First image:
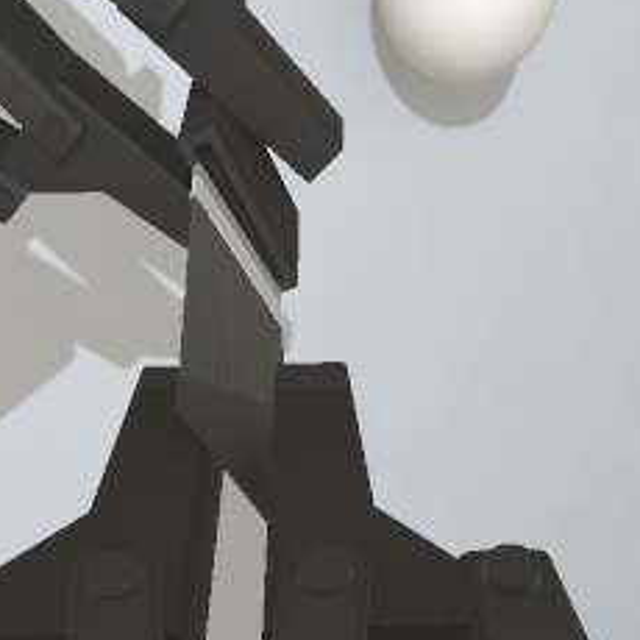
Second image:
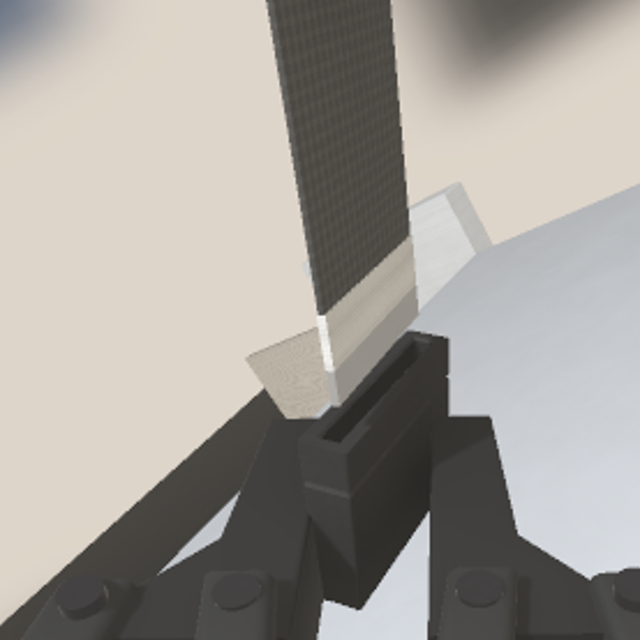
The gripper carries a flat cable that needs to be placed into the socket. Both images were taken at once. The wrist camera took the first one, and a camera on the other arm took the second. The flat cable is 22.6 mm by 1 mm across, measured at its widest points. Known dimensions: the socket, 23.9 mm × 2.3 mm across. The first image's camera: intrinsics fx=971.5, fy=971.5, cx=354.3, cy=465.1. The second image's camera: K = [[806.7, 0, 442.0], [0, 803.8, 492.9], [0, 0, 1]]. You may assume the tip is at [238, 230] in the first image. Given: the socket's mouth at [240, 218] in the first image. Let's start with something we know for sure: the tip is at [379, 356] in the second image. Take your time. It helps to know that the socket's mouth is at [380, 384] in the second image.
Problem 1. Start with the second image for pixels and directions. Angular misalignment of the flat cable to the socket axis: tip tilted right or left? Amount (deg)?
right, 3.3°
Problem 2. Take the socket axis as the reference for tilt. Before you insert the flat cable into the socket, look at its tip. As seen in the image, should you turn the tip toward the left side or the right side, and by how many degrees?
The left side, 3.3 degrees
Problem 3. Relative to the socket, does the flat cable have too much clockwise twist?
No.
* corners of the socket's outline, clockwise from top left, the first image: [193, 148], [208, 142], [282, 281], [269, 286]
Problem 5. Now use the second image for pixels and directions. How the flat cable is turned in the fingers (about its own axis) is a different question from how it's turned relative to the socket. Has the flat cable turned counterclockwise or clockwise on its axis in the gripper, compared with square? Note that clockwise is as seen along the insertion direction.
counterclockwise
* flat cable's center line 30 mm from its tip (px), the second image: [343, 58]
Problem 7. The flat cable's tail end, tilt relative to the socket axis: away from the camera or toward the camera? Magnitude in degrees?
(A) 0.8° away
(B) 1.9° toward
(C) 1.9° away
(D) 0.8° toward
C
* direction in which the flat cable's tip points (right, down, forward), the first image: [-0.09, -0.65, 0.76]
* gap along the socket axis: 3.7 mm
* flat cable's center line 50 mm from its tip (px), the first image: [240, 453]
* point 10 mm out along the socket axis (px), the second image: [376, 304]
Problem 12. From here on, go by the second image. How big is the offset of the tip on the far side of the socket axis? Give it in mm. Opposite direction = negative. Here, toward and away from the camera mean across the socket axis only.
0.0
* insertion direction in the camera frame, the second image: [0.00, 0.78, 0.62]
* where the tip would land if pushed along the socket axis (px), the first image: [240, 218]
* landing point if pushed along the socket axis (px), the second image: [380, 384]
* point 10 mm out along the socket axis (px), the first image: [236, 252]
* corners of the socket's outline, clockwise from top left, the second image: [414, 338], [431, 341], [339, 441], [319, 436]
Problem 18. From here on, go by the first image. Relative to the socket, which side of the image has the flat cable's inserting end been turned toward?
Left
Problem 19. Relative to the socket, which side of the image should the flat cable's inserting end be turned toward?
Right
